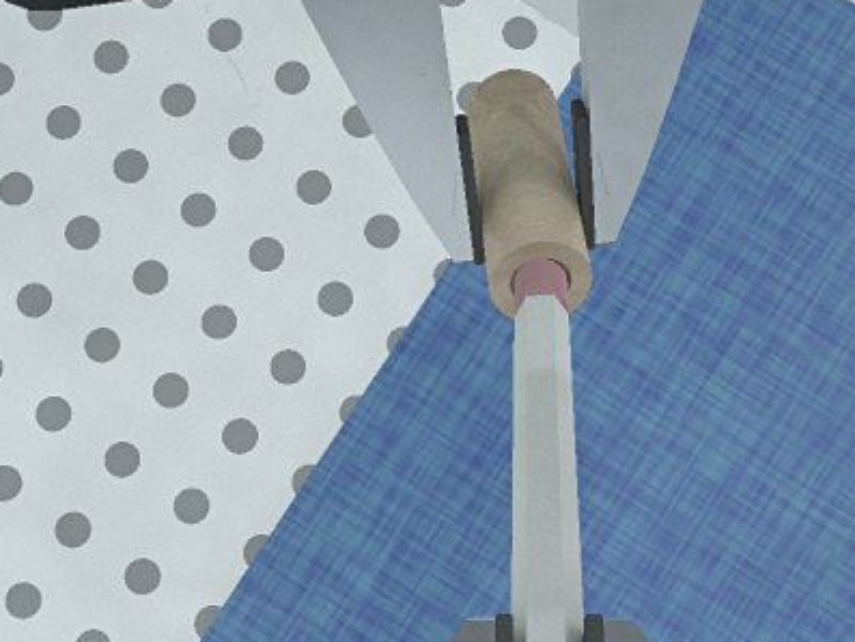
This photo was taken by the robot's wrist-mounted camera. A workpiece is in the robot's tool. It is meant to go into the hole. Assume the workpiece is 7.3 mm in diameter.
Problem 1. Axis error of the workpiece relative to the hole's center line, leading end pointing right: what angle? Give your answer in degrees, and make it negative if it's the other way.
4

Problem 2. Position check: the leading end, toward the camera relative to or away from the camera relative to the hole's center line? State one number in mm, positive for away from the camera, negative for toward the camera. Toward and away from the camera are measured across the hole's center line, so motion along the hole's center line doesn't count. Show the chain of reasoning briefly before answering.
Leading end at [540, 278], hole at [540, 283]
Gap along the axis ≈ 0.7 mm
Pushed straight in, it lands at [540, 275]
Its miss has a component of 8.5 px toward the camera
Scale that way ≈ 5.49 px/mm
Offset = 8.5 / 5.49 = 1.5 mm
=> -1.5

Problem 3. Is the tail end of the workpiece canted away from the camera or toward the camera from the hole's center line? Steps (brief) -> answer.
Leading end at [540, 278]
50 mm back along its center line: [545, 520]
If it were straight, that would be at [589, 568]
The difference has a component of 46.9 px toward the camera
At about 5.13 px/mm, that's 46.9 / 5.13 = 9.1 mm
Its tail end leans asin(9.1 / 50) = 10° that way, so its leading end points away from the camera
=> toward

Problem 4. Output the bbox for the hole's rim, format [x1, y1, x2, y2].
[509, 258, 571, 307]

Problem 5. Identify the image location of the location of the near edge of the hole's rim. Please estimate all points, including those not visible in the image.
[536, 259]

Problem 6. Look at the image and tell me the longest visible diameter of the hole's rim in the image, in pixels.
62 px

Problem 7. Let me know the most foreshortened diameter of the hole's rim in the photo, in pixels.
48 px
